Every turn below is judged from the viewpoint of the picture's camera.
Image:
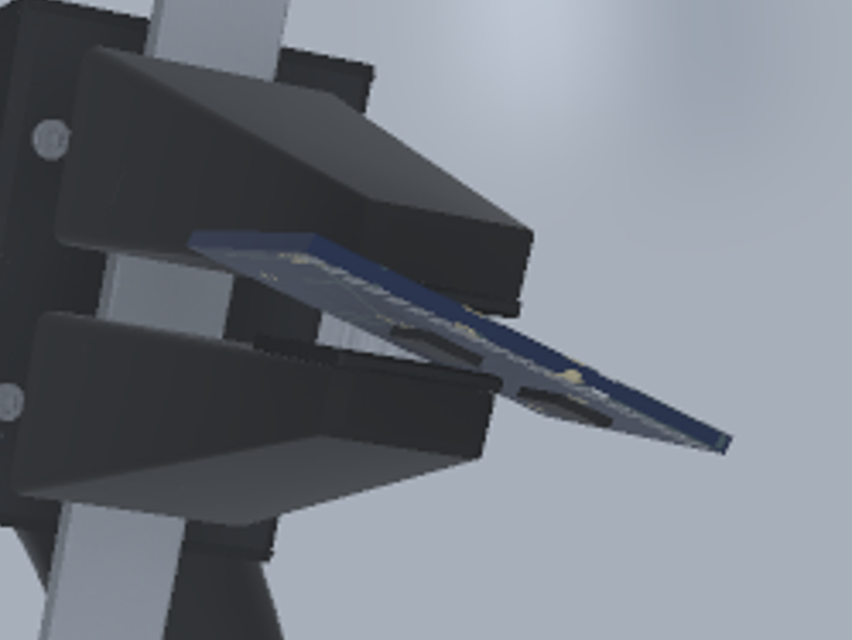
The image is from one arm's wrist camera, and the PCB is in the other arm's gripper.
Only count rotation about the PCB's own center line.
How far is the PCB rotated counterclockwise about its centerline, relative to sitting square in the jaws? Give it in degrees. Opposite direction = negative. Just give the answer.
-14
